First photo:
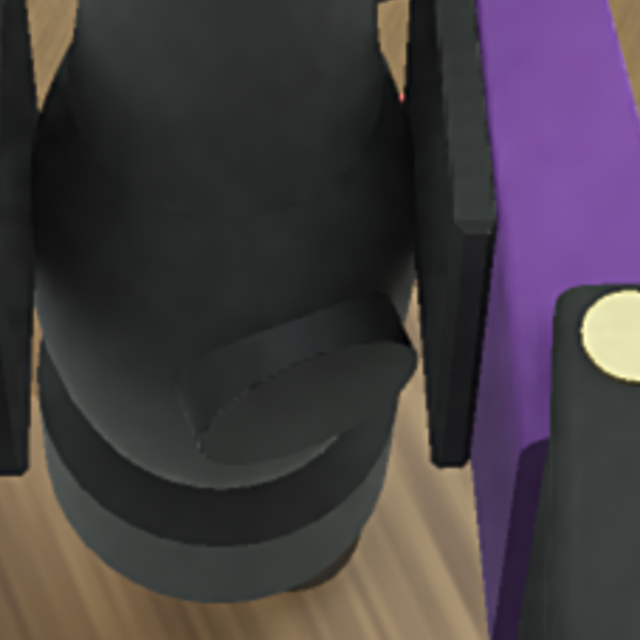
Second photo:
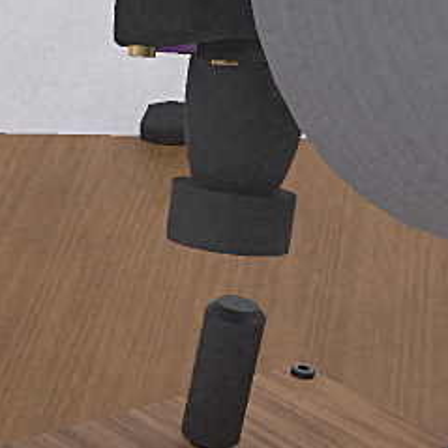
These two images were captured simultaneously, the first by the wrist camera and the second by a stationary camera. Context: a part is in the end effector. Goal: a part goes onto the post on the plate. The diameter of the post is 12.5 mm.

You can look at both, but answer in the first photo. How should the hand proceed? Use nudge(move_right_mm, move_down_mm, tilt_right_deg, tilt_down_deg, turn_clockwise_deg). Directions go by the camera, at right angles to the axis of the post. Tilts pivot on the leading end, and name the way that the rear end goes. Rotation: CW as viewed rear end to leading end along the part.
nudge(6.3, -2.4, -1, 10, 0)

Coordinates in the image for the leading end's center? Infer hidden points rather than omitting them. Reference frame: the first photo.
(216, 435)

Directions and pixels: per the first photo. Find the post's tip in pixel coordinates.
(299, 442)

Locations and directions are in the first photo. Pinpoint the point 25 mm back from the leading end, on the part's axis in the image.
(220, 282)

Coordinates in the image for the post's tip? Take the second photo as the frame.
(237, 303)

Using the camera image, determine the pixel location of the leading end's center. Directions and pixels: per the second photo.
(227, 244)

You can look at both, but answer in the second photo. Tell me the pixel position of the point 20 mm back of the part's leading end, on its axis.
(240, 142)

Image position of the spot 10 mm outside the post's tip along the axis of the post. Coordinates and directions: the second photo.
(247, 257)

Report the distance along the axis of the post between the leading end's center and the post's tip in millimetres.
13.5 mm

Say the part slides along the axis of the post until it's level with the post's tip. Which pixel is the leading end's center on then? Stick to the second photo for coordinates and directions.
(214, 307)

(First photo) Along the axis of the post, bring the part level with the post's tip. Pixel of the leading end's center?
(216, 474)

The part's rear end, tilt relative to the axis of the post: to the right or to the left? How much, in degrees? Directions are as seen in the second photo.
4° left

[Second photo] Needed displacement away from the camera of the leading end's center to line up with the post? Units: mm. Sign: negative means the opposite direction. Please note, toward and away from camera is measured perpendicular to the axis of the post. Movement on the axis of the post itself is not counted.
5.0

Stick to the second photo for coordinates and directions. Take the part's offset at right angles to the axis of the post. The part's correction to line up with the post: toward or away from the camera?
Away
